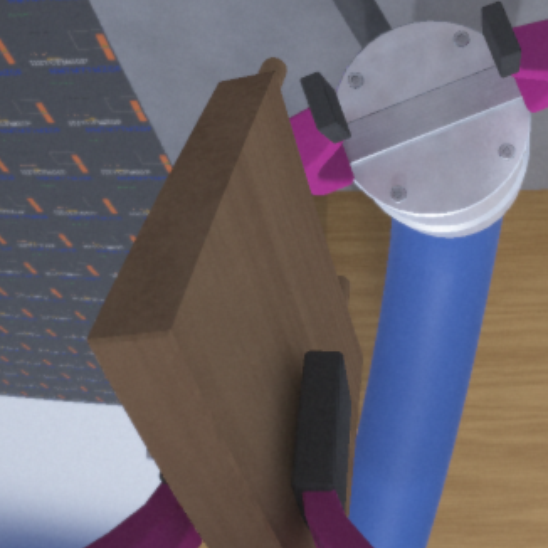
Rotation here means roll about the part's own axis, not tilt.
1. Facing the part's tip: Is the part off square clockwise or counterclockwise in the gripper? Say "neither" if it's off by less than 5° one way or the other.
clockwise

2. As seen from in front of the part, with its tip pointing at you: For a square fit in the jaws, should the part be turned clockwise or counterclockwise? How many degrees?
counterclockwise, 10°

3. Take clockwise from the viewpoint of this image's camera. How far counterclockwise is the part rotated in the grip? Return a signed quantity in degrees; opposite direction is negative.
10

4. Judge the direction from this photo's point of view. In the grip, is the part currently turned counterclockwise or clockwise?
counterclockwise

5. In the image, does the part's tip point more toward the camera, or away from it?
away
